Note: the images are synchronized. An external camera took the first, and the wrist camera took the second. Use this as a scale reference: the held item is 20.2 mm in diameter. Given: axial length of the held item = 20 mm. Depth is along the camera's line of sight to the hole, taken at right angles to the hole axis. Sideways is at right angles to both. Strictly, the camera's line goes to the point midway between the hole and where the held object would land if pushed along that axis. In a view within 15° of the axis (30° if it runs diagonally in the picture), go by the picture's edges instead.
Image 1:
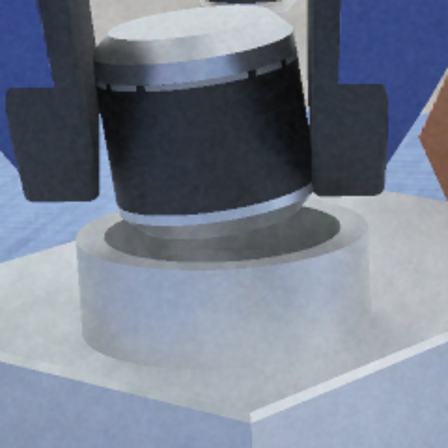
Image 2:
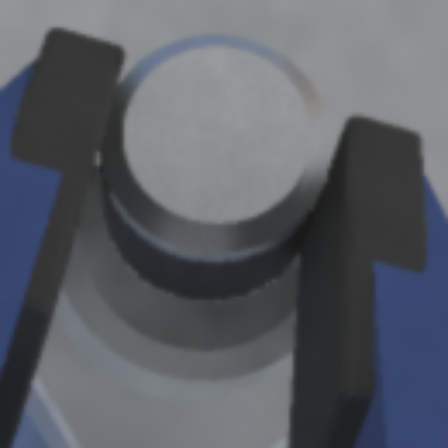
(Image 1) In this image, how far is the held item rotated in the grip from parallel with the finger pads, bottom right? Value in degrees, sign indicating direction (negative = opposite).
7
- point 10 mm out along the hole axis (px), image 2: x=218, y=198
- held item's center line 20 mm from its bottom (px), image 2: x=217, y=133
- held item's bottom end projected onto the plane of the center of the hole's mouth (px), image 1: x=222, y=225
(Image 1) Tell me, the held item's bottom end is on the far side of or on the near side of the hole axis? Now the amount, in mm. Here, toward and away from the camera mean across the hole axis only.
far side, 2 mm
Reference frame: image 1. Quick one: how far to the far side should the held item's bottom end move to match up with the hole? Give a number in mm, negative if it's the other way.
-2
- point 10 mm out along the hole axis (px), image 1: x=218, y=134
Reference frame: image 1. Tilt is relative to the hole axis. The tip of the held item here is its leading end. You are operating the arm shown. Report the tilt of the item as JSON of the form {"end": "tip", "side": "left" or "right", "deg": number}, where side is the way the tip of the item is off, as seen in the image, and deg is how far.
{"end": "tip", "side": "right", "deg": 6}
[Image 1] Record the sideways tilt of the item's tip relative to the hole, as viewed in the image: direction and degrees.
Right, 6°
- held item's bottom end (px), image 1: x=221, y=216
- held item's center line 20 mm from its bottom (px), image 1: x=190, y=24
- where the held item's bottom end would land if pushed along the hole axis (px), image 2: x=206, y=208
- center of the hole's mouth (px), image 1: x=223, y=230
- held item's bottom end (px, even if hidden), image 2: x=208, y=205
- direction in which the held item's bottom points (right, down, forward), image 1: [0.10, 0.95, 0.30]
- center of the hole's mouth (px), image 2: x=203, y=227
